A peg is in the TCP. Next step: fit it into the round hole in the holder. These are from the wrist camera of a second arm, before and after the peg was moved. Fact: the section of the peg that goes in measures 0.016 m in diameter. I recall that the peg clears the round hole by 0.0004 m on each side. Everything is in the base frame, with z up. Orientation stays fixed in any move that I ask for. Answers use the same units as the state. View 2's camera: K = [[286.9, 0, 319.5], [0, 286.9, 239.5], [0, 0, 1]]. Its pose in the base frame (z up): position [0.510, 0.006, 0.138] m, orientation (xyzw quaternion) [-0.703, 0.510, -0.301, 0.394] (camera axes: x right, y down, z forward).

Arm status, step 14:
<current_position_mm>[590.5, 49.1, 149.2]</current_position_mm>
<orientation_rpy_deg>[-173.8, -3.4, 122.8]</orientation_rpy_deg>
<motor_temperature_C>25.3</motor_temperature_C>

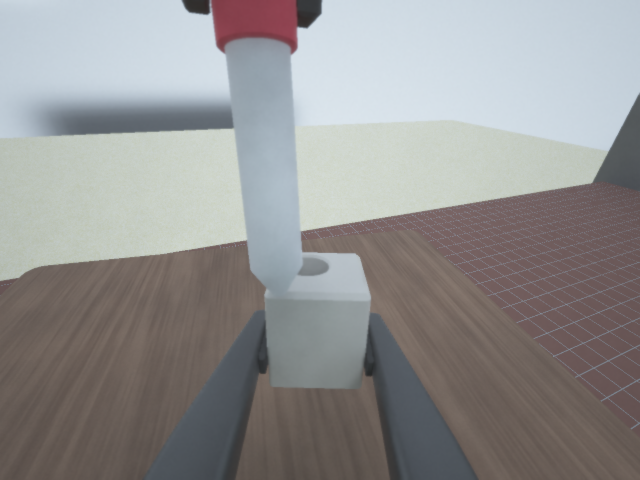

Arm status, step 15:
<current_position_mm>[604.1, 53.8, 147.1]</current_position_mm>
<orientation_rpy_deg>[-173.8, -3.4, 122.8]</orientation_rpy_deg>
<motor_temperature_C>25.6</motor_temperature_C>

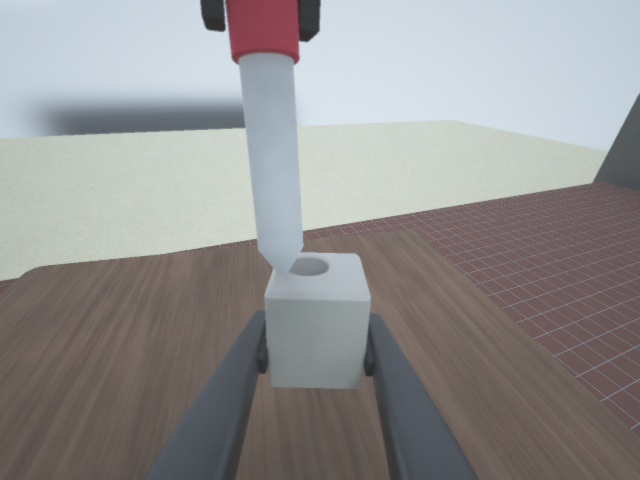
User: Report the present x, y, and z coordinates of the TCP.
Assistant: [604.1, 53.8, 147.1]
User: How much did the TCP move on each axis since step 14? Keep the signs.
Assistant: [13.6, 4.7, -2.1]
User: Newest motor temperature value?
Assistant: 25.6 C
